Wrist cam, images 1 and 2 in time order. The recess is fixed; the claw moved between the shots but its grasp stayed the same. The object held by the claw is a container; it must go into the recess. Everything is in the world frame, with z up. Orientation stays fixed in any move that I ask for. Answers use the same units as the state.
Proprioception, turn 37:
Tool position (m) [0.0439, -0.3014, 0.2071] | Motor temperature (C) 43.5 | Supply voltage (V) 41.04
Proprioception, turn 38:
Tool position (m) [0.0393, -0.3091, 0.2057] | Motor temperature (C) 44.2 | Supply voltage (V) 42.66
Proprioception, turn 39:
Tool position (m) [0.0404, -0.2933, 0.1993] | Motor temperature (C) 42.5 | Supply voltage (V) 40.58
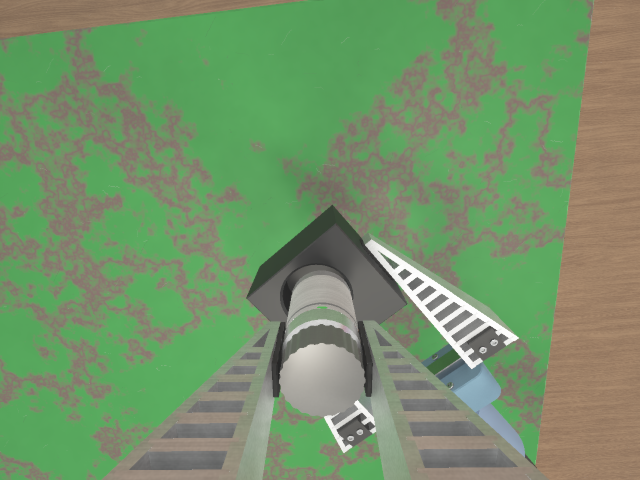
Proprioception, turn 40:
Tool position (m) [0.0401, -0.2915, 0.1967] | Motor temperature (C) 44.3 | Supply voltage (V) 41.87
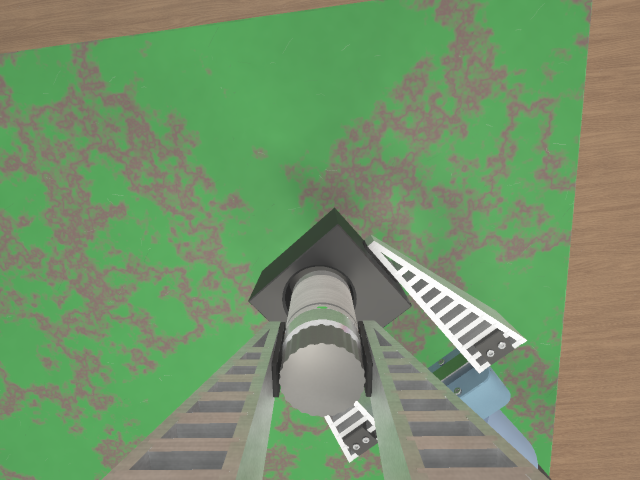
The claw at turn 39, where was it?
[0.0404, -0.2933, 0.1993]
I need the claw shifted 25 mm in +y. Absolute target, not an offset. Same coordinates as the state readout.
[0.0401, -0.2665, 0.1967]
